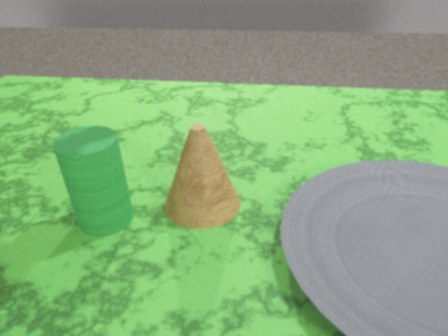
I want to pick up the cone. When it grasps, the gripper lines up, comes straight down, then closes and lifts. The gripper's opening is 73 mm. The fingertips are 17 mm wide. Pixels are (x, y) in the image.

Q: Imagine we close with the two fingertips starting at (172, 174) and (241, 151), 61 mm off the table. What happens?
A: It slips out as the fingers close.
